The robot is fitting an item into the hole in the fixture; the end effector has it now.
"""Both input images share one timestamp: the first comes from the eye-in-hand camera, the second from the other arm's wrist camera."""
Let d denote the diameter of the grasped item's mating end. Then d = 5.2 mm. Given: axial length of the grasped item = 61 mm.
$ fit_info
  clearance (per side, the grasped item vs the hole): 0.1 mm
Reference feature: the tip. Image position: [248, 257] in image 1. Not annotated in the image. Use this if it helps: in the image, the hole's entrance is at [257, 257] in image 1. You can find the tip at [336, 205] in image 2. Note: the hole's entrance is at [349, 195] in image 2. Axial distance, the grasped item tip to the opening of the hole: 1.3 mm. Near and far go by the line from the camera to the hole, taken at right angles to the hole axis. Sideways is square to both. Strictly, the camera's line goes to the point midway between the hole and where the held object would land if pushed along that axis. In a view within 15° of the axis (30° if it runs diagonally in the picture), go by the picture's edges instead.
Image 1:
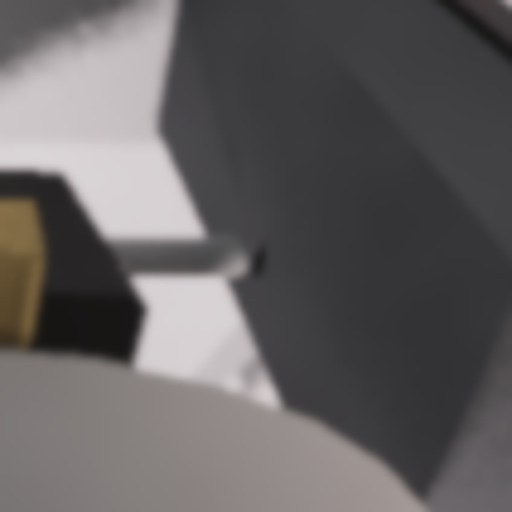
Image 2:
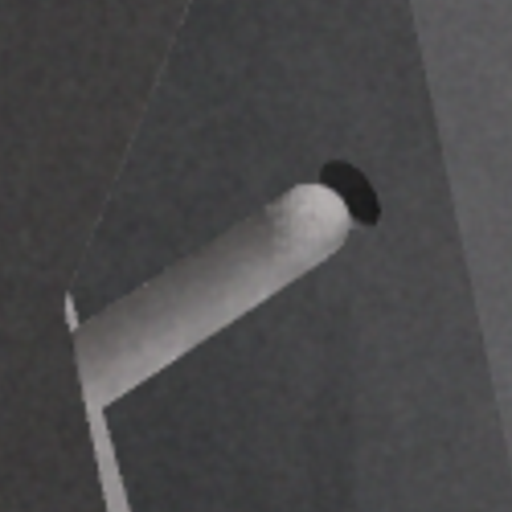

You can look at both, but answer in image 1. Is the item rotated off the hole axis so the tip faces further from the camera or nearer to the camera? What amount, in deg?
0°
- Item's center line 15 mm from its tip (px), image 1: [138, 256]
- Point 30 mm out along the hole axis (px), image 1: [31, 254]
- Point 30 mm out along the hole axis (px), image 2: [17, 414]
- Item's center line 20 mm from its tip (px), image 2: [120, 347]
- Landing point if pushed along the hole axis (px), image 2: [349, 196]
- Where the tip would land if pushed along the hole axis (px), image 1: [257, 257]
